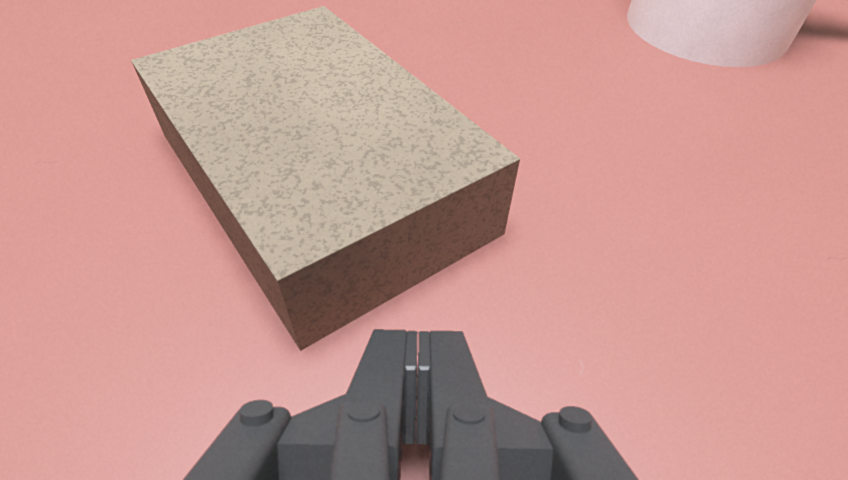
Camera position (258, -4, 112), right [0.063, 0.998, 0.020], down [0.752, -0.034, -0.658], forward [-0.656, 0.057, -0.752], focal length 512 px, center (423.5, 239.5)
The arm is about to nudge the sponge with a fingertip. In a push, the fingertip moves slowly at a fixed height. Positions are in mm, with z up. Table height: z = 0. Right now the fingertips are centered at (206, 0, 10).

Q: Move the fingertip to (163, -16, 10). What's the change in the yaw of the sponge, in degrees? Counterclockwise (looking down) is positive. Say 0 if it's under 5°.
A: 0

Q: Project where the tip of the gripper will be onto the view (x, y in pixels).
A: (348, 222)

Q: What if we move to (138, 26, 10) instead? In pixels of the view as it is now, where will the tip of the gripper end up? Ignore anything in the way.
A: (490, 160)
